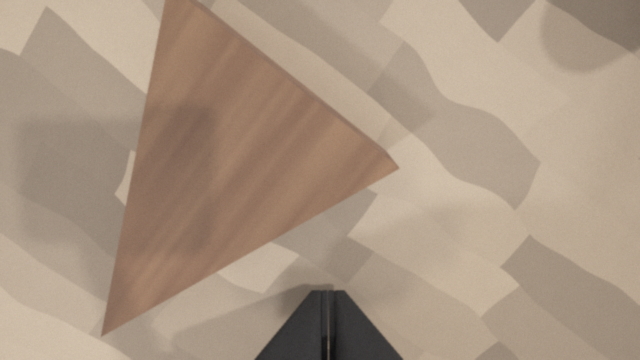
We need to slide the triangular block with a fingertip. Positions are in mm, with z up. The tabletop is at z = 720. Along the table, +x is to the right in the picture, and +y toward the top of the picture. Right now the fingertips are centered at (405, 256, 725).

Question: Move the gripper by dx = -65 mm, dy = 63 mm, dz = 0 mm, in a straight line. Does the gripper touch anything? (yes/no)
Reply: yes
